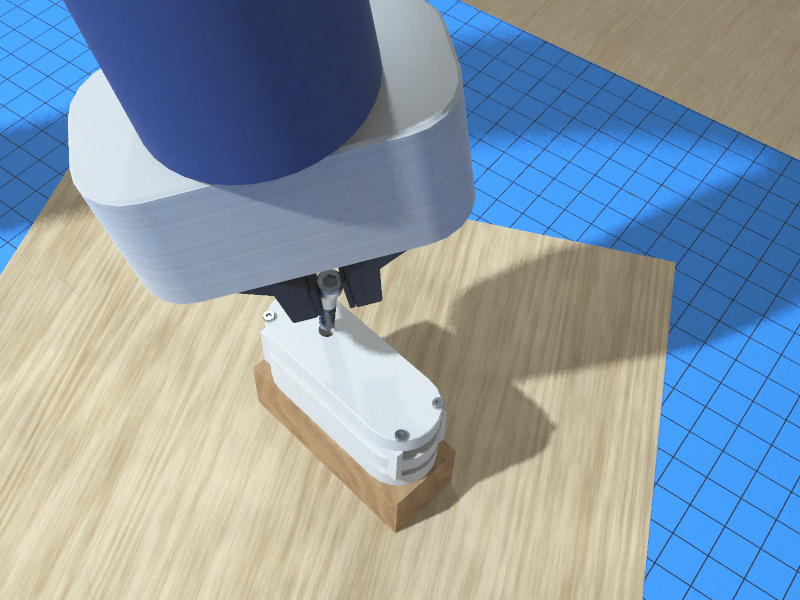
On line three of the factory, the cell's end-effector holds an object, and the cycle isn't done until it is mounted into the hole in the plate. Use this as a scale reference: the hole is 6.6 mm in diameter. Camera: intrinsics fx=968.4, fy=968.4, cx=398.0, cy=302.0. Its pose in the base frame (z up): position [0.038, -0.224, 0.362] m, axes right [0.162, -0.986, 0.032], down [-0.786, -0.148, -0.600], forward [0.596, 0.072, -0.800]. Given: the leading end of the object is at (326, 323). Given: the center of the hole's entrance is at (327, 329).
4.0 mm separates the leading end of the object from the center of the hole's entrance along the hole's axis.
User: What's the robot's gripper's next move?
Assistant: Tilt the object's back end 2° left and 17° away from the camera, pivoting on its leading end. Then slide it straight in.

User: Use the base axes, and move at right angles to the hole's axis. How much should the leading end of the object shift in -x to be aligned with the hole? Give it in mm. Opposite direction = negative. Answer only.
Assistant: 0

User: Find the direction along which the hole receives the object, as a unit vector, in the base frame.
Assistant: [0.00, 0.00, -1.00]

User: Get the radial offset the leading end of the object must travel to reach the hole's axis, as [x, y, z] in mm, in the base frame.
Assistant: [-0.2, 0.0, 0.0]

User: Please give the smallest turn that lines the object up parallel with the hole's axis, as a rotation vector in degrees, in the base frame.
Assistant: [-6, 16, 0]

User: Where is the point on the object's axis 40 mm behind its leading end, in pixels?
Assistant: (329, 285)

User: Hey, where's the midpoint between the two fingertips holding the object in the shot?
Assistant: (332, 287)

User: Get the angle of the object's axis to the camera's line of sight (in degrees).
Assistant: 19°

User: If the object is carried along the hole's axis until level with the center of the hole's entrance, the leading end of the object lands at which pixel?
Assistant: (327, 329)
